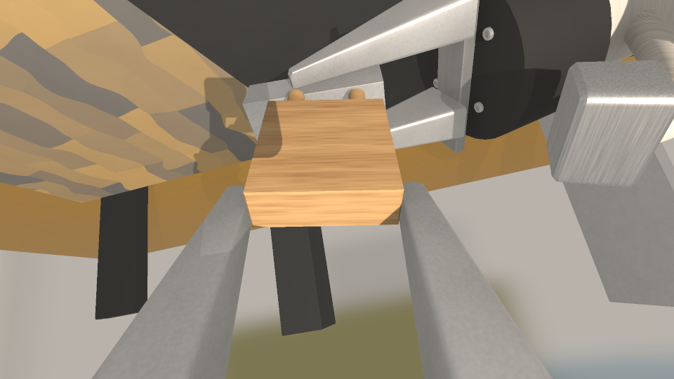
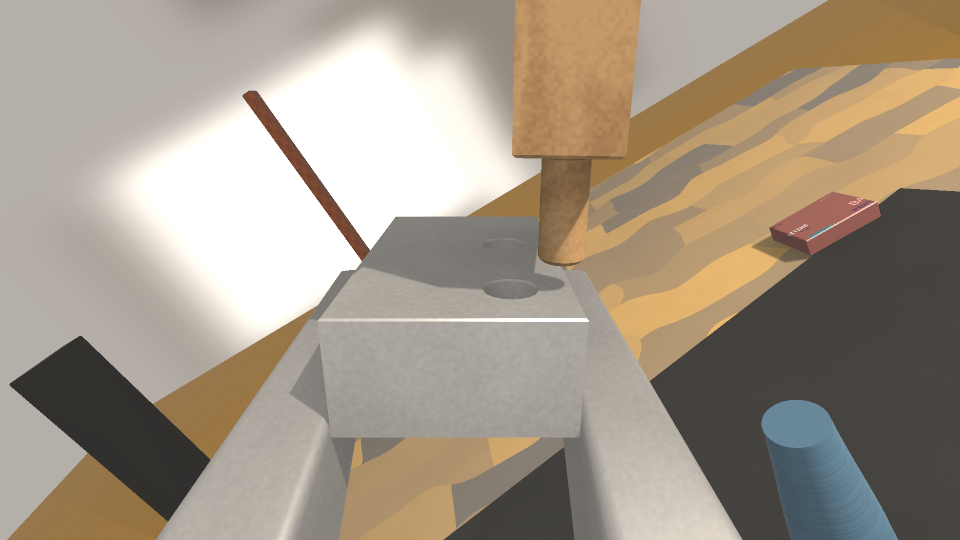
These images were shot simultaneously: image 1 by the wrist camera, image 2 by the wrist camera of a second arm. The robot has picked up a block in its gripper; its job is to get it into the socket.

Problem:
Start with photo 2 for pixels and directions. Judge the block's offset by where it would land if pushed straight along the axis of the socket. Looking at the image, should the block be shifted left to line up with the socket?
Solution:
Yes
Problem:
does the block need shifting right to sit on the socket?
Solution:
no
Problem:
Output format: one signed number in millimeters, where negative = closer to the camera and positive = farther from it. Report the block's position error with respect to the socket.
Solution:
1
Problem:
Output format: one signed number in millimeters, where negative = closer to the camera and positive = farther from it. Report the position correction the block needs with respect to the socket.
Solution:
-1
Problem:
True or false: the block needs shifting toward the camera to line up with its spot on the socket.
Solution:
True
